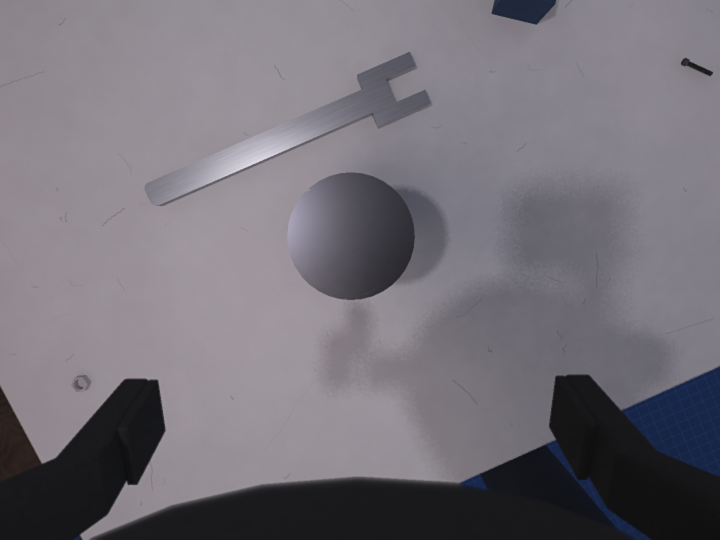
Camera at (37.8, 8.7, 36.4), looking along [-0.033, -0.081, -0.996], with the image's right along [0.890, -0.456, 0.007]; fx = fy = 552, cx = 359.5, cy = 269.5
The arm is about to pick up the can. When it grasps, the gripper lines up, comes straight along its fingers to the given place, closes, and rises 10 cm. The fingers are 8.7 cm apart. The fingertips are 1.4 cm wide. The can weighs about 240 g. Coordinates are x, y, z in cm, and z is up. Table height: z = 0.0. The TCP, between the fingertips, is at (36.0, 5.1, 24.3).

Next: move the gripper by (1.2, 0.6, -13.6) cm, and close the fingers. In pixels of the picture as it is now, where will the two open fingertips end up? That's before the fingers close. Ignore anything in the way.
(281, 285) and (467, 284)

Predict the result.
A finger catches its edge, and pushes it aside.
